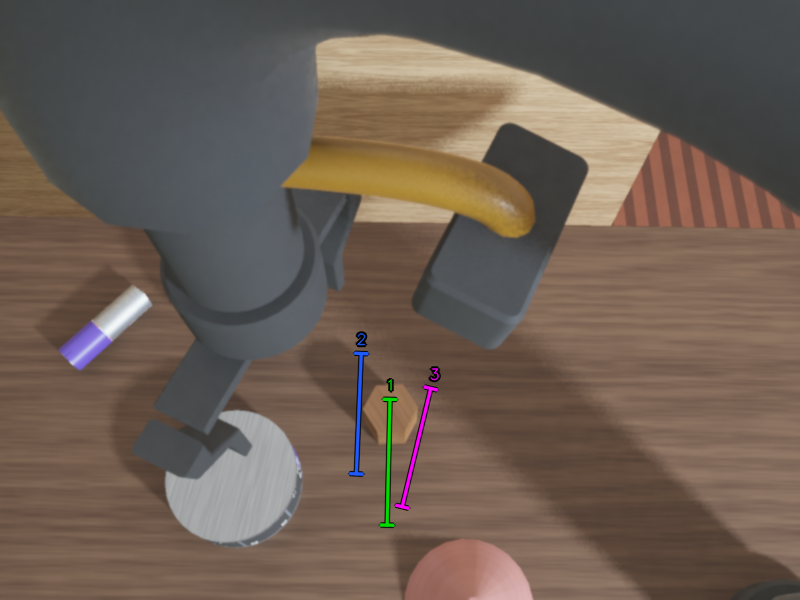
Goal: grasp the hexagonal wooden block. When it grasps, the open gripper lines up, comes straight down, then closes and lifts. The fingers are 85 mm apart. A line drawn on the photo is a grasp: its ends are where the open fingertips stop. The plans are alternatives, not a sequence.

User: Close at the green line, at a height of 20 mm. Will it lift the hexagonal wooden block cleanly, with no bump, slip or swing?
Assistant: No.

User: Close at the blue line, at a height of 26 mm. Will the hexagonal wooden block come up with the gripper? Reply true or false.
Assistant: false
